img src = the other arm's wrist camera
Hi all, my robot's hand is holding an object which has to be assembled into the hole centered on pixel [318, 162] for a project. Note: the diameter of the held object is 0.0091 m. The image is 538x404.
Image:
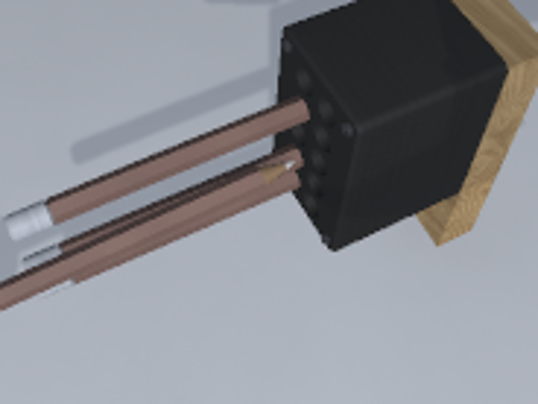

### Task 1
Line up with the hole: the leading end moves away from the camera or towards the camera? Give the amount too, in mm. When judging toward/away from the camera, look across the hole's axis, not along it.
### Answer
Unclear from this view: probably between 8.0 mm towards and 4.0 mm away. A closer look or another angle would help.

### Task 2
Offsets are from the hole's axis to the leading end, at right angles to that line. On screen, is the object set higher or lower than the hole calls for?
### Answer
higher

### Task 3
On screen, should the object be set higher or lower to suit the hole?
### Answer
lower

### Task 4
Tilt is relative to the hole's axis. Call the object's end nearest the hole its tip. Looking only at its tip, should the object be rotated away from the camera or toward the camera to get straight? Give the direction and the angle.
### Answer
Away from the camera, 3°

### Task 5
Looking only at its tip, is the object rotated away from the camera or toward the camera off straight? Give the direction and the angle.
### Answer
Toward the camera, 3°

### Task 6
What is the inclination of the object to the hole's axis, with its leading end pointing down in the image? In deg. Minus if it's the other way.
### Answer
-1

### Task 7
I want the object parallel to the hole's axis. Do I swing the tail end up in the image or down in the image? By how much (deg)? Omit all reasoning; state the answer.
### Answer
Up, 1 deg

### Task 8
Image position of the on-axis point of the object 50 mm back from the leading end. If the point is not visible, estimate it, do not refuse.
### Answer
(164,221)

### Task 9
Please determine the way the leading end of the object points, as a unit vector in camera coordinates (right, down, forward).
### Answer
[0.90, -0.41, 0.17]

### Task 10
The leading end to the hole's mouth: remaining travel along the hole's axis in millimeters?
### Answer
6.6 mm

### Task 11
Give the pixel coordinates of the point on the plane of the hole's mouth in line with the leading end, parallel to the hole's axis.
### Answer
(309,155)
